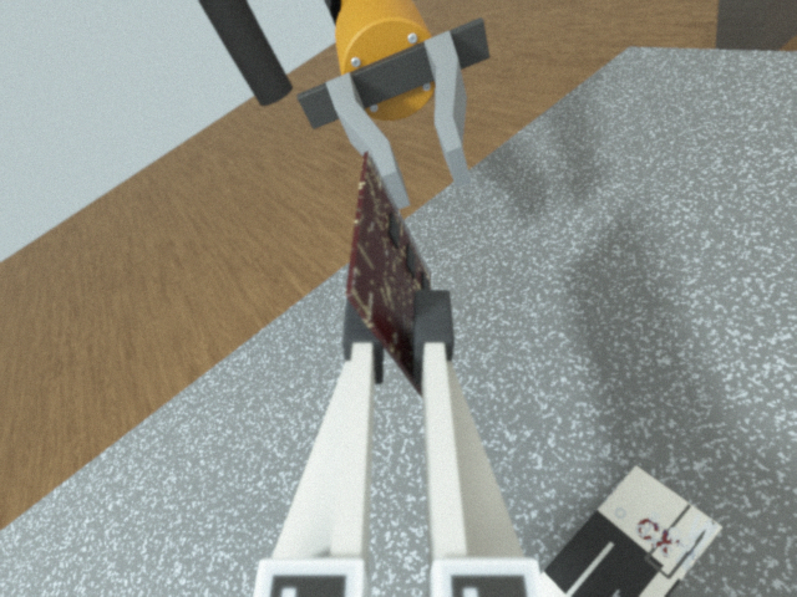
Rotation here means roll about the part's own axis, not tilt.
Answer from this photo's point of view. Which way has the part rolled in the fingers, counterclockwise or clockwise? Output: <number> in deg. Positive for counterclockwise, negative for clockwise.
22
